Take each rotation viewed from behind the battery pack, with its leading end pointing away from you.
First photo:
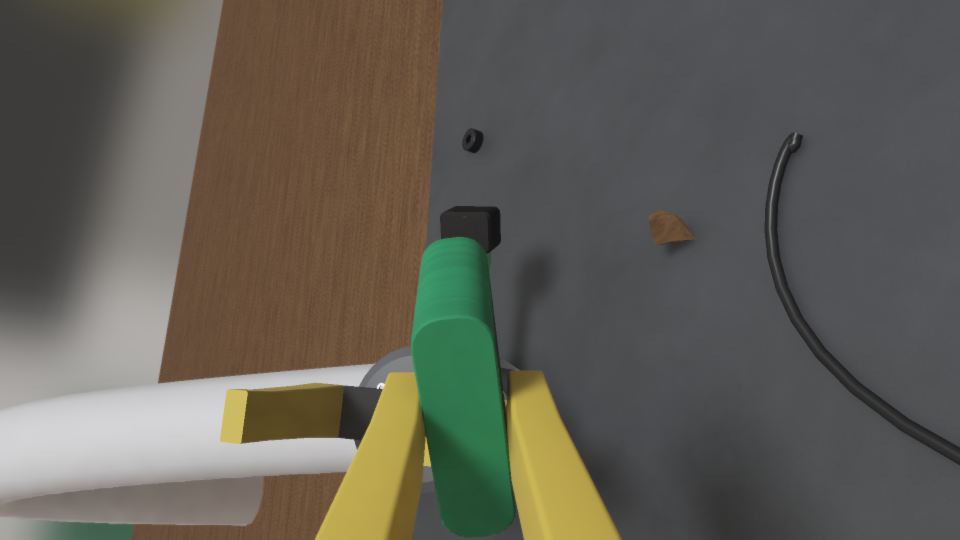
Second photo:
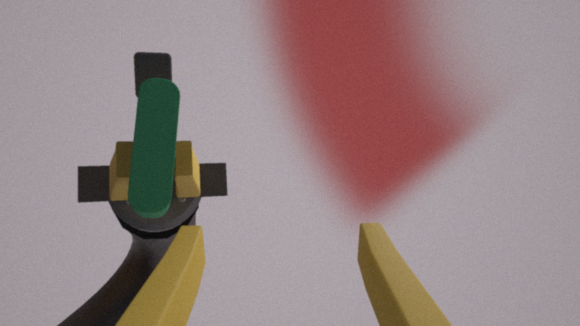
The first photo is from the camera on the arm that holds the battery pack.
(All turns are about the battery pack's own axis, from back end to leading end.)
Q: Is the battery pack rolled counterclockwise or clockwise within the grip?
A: Counterclockwise

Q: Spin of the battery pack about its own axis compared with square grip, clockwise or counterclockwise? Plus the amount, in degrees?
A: 6.4 degrees counterclockwise

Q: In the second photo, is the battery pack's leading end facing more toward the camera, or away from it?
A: Toward
